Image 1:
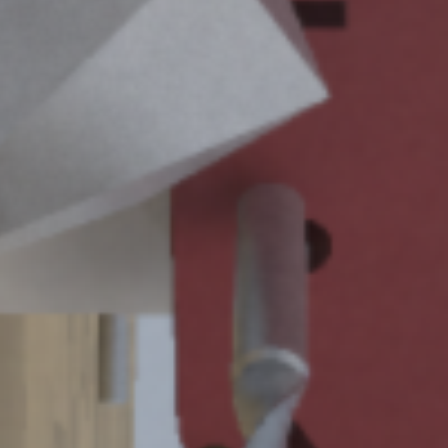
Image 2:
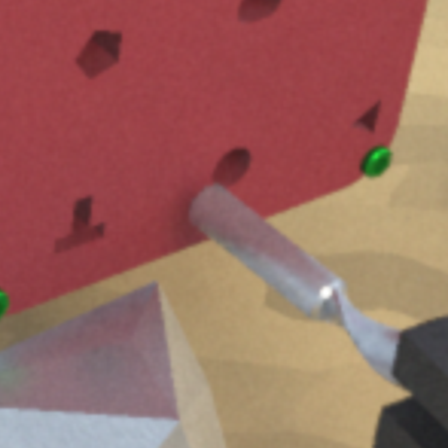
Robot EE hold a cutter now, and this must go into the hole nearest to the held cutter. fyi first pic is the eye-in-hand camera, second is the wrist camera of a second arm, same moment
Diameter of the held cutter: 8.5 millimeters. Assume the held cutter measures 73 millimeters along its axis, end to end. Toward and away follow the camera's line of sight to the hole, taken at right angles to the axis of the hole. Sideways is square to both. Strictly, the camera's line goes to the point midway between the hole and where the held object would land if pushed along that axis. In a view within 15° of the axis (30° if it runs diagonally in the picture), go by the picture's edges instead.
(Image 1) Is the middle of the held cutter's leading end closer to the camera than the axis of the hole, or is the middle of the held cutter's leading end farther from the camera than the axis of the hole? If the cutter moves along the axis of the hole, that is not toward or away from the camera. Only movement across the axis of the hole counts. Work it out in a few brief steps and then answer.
Image 1: leading end at (271,206), hole at (297,246)
Image 2: leading end at (203,202), hole at (231,168)
Let g be the gap along the axis, d the offset away from image 1's camera, and s the offset to the right in image 1
s ≈ -3.3 mm
In image 1 it looks -5.3 mm out along the axis: 0.56 g + 0.83 d + 0.01 s = -5.3
In image 2 it looks 0.2 mm out along the axis: 0.81 g + 0.39 d - 0.43 s = 0.2
Solving: g = 2.3 mm, d = -7.9 mm
So: closer

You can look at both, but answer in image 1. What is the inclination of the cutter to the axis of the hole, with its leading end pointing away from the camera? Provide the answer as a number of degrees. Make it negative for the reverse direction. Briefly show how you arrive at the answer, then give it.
If it were straight, the cutter would be seen about 32° from end-on
It's seen about 36° from end-on
Its back end leans 36 - 32 = 4° farther from the camera, so its leading end points closer to the camera
So: -4

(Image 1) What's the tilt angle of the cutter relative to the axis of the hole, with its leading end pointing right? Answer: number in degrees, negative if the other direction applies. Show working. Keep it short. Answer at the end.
Leading end at (271,206)
30 mm back along its center line: (269,364)
If it were straight, that would be at (272,350)
The difference has a component of 3.5 px left
At about 8.96 px/mm, that's 3.5 / 8.96 = 0.4 mm
Its back end leans asin(0.4 / 30) = 1° that way, so its leading end points right
So: 1

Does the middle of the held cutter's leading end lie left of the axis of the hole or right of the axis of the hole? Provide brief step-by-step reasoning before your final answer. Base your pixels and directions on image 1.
Leading end at (271,206), hole at (297,246)
Gap along the axis ≈ 2.3 mm
Pushed straight in, it lands at (271,196)
Its miss has a component of 25.6 px left
Scale that way ≈ 7.78 px/mm
Offset = 25.6 / 7.78 = 3.3 mm
So: left
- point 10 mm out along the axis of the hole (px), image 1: (299,291)
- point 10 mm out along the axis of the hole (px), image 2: (266,197)
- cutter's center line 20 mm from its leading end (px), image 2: (280,263)
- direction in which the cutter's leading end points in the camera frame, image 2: [-0.58, -0.51, 0.63]
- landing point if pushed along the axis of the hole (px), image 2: (196,195)

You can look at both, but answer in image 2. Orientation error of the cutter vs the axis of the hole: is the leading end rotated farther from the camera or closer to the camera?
closer

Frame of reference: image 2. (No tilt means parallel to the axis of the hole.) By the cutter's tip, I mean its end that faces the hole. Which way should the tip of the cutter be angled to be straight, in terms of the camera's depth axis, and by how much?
Away from the camera, 3°
